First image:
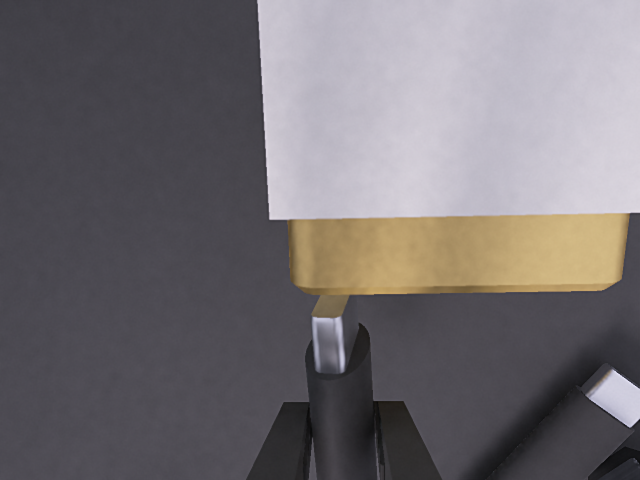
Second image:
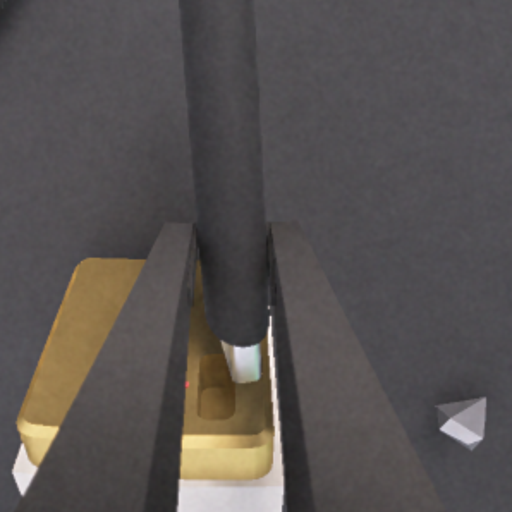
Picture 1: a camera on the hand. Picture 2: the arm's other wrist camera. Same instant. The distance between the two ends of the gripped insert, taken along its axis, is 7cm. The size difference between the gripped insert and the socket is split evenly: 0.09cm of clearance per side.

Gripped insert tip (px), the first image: (334, 296)
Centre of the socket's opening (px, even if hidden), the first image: (360, 266)
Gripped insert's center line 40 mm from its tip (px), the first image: (347, 475)
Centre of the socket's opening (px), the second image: (216, 385)
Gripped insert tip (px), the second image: (239, 356)
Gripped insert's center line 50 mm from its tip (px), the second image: (223, 111)
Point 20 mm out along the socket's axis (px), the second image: (213, 309)
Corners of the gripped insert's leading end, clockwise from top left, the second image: (219, 335), (244, 331), (262, 379), (233, 384)
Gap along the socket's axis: 6 mm
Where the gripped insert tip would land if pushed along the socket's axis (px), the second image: (239, 378)
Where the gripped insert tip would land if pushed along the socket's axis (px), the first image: (333, 263)
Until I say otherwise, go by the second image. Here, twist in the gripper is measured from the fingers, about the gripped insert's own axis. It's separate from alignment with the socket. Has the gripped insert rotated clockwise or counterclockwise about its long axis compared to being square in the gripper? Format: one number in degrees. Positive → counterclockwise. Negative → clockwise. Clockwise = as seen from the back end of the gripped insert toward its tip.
10.5
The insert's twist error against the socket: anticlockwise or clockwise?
The twist error is anticlockwise.
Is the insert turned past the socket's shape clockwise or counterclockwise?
counterclockwise
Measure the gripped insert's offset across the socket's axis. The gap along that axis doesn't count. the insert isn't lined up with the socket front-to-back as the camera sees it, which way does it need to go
forward, toward the camera
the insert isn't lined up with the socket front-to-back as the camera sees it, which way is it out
back, away from the camera
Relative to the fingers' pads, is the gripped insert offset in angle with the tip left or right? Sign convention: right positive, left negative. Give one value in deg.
2.6
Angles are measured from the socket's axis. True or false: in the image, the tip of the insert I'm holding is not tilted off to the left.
True
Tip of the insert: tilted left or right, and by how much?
Right by 2.5°
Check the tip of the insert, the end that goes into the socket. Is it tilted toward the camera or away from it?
Toward the camera
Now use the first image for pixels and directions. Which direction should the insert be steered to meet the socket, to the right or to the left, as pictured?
It should be steered to the right.
